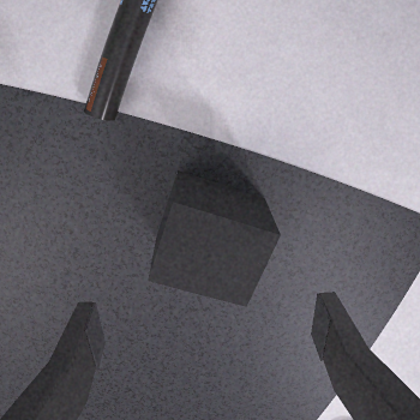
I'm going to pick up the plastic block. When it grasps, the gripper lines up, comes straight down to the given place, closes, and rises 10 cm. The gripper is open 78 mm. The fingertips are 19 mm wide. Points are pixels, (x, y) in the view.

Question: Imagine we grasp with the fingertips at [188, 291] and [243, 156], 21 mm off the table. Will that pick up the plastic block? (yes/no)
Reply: yes
